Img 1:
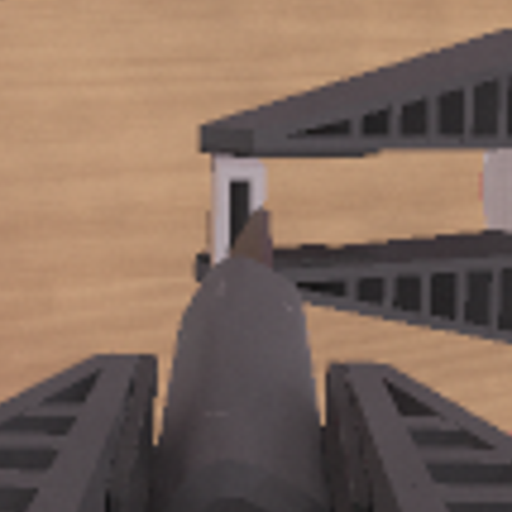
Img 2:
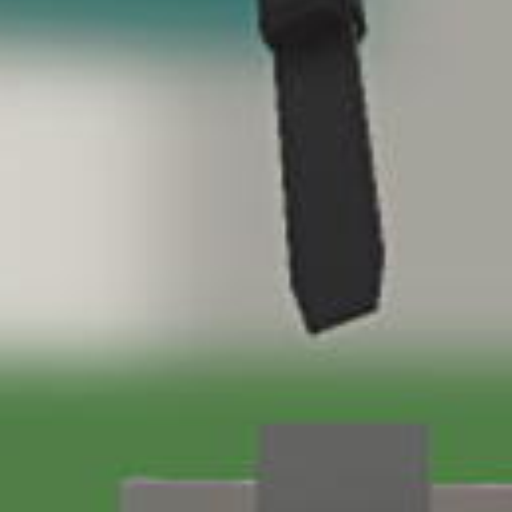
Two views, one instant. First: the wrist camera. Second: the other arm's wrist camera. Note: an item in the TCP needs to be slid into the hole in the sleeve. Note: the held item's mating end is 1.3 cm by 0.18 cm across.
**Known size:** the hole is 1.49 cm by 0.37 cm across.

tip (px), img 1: x=243, y=234
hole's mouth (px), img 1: x=239, y=222
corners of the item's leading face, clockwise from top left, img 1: x=256, y=207, x=260, y=210, x=230, y=260, x=225, y=258
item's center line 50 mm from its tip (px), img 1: x=241, y=314
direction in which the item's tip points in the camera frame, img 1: [-0.01, -0.13, 0.99]
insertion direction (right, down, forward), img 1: [-0.06, -0.05, 1.00]
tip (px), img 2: x=342, y=322
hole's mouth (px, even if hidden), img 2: x=342, y=438
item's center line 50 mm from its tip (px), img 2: x=314, y=42
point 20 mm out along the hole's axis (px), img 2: x=342, y=295
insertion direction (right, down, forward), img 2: [0.00, 0.88, -0.48]
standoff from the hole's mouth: 16 mm
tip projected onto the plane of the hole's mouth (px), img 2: x=342, y=439
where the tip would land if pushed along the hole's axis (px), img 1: x=238, y=222
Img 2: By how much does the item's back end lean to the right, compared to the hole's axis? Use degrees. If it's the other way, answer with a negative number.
-5
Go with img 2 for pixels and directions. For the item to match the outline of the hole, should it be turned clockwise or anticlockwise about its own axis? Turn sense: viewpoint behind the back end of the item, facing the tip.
anticlockwise
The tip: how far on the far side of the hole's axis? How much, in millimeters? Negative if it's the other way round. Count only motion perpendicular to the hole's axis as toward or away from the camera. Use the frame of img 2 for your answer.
0
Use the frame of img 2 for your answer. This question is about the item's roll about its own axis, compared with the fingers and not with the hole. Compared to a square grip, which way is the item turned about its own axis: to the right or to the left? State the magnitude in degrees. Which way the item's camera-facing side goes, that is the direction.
left, 28 degrees
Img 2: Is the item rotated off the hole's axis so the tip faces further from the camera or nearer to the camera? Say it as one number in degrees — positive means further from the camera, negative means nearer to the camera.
-3
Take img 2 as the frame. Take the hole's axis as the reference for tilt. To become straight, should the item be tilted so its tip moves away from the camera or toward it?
It should be tilted so its tip moves away from the camera.
